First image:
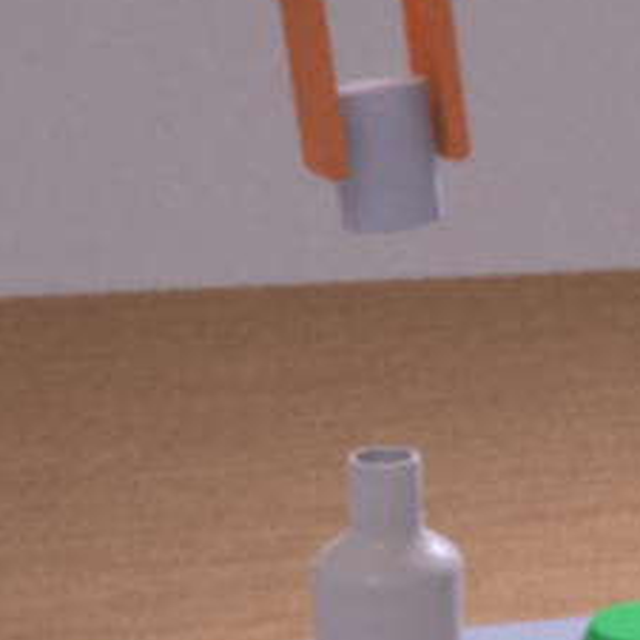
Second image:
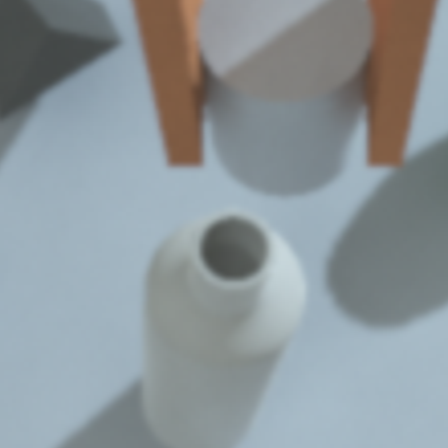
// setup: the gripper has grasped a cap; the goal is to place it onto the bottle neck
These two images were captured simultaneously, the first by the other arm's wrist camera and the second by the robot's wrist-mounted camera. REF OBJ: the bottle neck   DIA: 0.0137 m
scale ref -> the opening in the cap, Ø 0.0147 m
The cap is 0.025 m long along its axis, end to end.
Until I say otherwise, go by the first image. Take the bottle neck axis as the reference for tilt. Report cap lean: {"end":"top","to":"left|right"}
{"end":"top","to":"left"}

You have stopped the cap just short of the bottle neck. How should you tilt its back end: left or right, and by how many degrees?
Right, 6°

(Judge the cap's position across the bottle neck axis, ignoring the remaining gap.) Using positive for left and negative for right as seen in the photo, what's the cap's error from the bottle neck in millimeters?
-3.0 mm

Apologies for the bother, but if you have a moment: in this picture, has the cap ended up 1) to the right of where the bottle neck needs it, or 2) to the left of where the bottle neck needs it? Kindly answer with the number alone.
1

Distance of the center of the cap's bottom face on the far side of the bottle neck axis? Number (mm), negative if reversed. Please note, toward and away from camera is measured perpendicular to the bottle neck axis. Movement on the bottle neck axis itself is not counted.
0.6

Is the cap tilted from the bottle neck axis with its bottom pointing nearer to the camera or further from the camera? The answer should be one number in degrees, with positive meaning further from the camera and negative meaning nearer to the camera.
2

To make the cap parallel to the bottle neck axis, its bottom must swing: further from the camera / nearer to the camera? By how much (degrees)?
Nearer, 2 degrees
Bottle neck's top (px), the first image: (383, 455)
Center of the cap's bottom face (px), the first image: (393, 223)
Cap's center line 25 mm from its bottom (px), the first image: (374, 87)
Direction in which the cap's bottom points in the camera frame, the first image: [0.11, 0.96, 0.26]
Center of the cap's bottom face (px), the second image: (285, 130)
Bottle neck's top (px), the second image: (233, 248)
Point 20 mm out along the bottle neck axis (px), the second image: (244, 200)
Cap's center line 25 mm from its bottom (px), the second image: (285, 27)
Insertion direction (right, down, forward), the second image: [-0.12, 0.19, 0.98]
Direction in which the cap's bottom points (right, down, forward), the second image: [0.00, 0.19, 0.98]
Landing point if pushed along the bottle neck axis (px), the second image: (253, 250)
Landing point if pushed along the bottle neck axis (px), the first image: (400, 454)
